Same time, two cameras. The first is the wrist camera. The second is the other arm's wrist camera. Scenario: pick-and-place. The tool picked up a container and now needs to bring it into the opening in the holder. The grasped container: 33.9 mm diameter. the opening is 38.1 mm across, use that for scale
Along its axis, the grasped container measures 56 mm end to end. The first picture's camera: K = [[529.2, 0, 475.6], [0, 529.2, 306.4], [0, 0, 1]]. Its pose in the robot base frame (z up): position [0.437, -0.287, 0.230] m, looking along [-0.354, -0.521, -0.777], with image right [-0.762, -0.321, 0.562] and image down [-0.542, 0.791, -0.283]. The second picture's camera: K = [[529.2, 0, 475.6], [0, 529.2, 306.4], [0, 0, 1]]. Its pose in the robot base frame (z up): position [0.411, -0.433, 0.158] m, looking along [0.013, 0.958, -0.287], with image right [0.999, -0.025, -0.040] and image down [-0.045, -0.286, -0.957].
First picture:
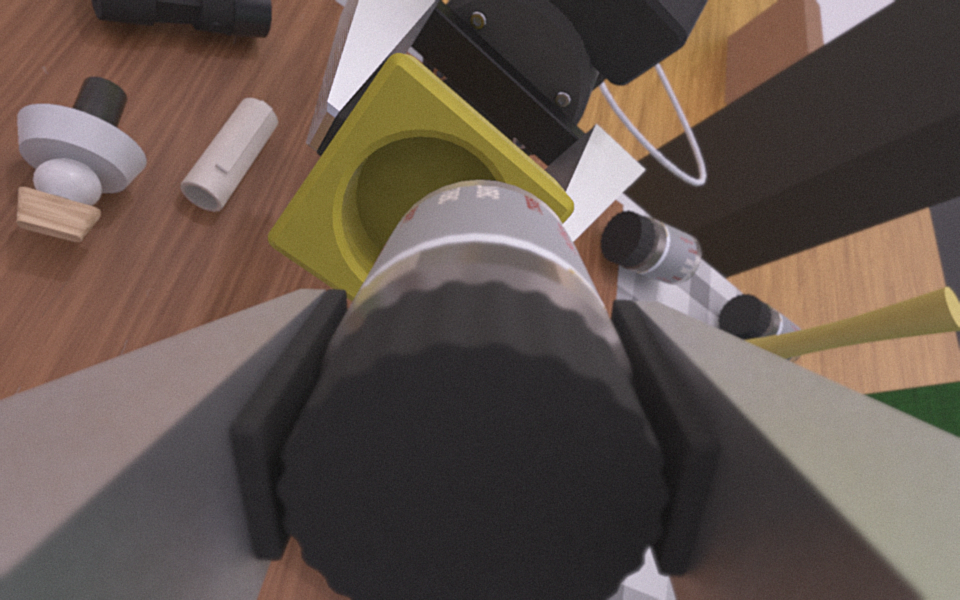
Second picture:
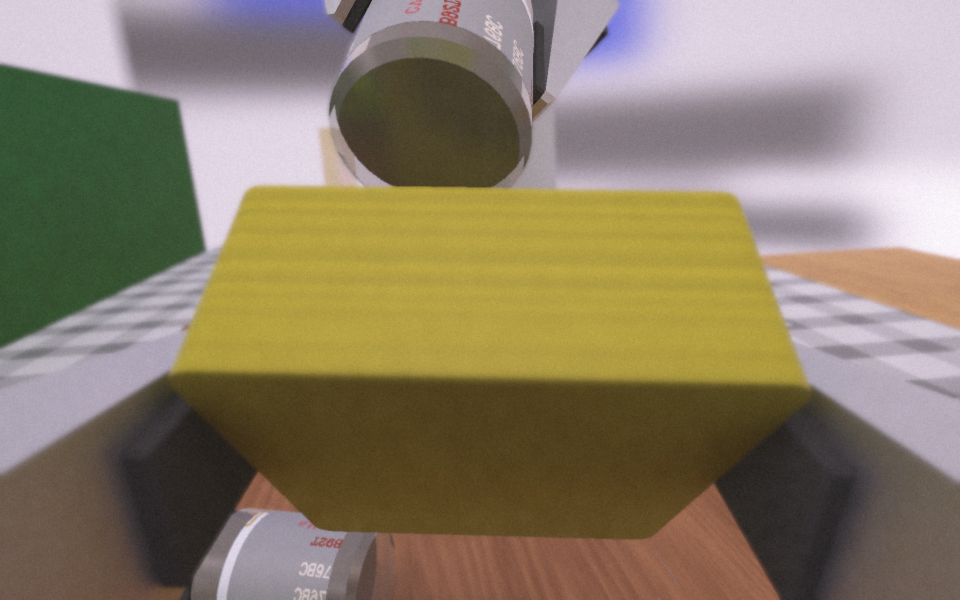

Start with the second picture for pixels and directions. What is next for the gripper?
Swing the container's back end 2.6 deg left, pivoting on its leading end. Move the container 10 mm right and 6 mm away from the camera. Then push it straight in.
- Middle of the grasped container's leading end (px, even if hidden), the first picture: (480, 272)
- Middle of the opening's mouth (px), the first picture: (424, 224)
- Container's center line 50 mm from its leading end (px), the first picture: (473, 460)
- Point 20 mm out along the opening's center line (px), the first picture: (418, 252)
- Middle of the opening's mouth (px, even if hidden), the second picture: (484, 313)
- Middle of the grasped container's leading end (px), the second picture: (428, 146)
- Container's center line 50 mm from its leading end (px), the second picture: (457, 10)
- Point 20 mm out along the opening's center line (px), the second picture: (486, 214)
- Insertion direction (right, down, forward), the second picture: [-0.03, 0.81, -0.58]
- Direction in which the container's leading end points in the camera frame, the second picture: [-0.07, 0.79, -0.61]
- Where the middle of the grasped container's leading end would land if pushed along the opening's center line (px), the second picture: (411, 283)
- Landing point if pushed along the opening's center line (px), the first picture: (475, 228)

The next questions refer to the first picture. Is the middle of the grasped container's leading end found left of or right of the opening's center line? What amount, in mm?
Right, 12 mm
